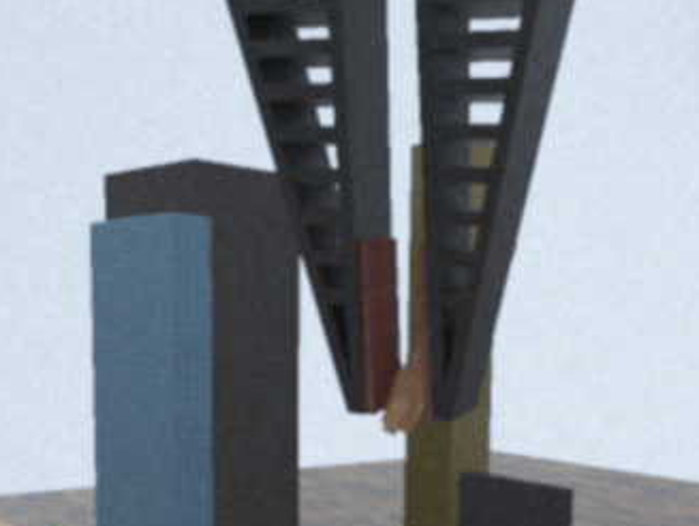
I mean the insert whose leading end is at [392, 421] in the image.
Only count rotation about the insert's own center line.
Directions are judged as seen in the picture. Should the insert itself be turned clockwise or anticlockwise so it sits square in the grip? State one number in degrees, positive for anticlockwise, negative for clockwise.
29
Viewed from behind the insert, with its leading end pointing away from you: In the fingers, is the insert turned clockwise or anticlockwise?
anticlockwise
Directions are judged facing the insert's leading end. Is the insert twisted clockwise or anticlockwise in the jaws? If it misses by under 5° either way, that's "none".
clockwise
